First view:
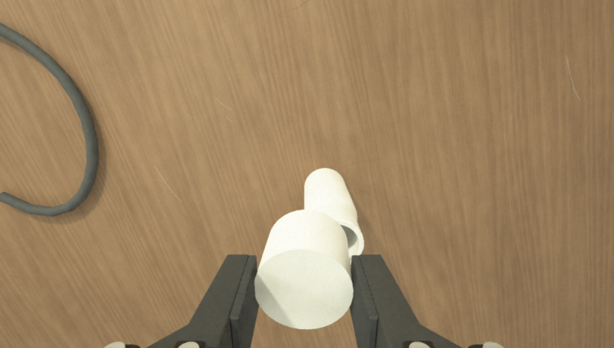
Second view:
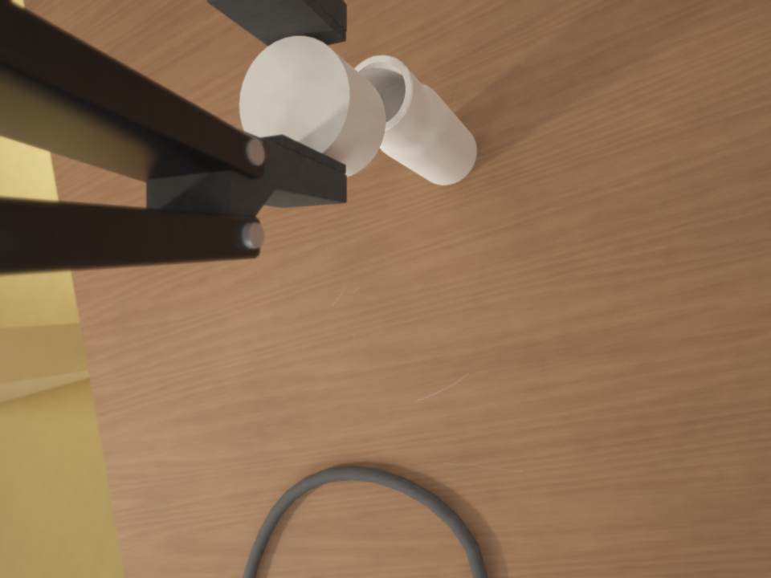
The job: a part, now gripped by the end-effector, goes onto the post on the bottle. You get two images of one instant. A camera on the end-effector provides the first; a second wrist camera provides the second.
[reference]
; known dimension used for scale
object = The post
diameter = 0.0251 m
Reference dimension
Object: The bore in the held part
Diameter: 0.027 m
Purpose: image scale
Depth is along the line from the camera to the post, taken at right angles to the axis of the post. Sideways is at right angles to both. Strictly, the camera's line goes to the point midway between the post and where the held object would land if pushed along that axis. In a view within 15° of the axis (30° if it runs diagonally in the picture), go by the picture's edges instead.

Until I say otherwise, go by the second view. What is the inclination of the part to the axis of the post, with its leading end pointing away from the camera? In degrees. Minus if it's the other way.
+5
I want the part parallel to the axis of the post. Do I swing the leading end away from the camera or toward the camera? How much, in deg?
toward, 5°
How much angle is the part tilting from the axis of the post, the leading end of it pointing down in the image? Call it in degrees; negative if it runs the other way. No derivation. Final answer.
-1
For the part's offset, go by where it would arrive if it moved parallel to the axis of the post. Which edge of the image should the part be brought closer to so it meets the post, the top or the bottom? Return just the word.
top
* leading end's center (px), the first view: (307, 244)
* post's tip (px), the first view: (336, 245)
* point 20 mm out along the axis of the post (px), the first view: (341, 271)
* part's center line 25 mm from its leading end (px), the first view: (303, 288)
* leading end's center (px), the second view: (336, 125)
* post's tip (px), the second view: (375, 94)
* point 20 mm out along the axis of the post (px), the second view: (346, 69)
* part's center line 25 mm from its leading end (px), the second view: (295, 102)
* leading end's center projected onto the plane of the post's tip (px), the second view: (355, 137)
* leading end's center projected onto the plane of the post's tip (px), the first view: (307, 230)
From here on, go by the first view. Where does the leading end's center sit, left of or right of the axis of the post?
left
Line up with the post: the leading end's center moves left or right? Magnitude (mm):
right, 11.9 mm
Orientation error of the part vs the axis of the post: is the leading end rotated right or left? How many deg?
right, 4°
